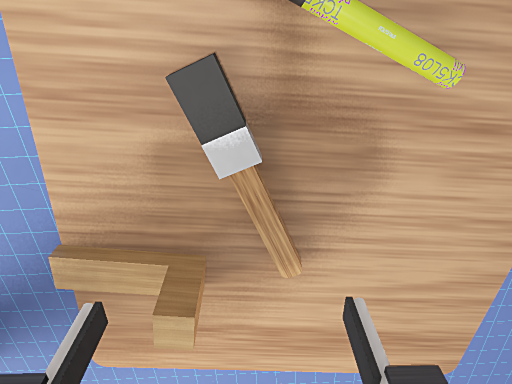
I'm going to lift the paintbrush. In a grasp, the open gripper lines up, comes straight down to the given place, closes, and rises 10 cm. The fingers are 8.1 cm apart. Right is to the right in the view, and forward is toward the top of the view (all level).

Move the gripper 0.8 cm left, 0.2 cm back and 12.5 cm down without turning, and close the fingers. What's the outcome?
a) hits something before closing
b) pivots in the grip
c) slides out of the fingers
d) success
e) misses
d

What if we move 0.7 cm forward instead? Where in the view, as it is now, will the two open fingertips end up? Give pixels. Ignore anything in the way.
[101, 297] and [346, 292]
